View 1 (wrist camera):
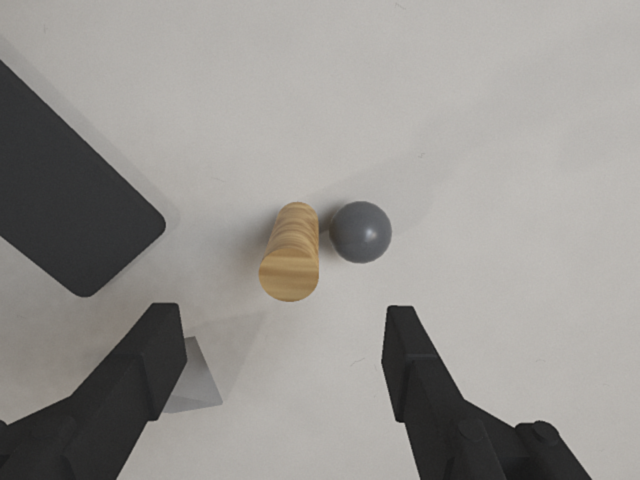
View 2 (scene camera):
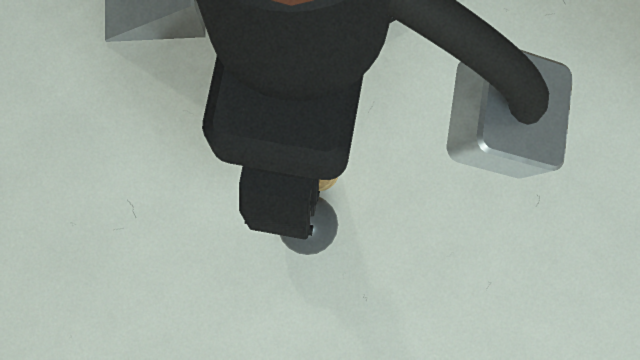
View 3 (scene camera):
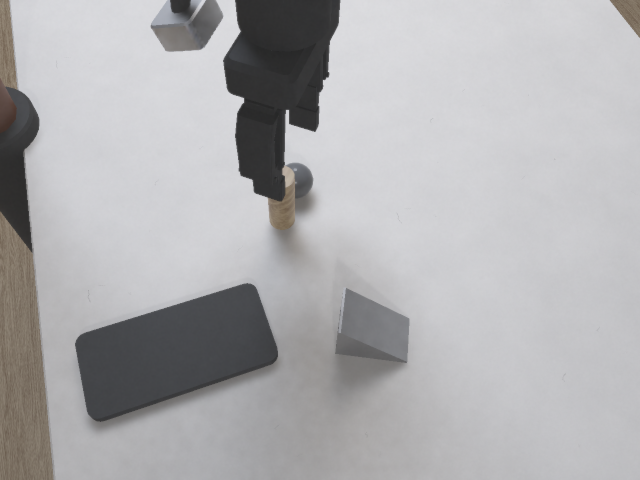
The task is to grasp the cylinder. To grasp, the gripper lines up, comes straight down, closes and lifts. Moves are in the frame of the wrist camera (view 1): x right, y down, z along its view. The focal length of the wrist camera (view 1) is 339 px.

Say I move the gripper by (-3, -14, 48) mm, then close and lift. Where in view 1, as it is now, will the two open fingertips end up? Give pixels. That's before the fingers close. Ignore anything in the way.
(217, 276) and (358, 278)

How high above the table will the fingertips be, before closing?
50 mm

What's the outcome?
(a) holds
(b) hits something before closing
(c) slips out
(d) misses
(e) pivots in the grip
a

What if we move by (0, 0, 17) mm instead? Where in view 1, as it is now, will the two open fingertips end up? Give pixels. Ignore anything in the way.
(201, 321) and (375, 323)

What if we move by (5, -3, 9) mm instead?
(208, 317) and (392, 319)

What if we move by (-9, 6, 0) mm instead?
(156, 349) and (355, 351)

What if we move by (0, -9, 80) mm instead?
(239, 279) and (357, 281)
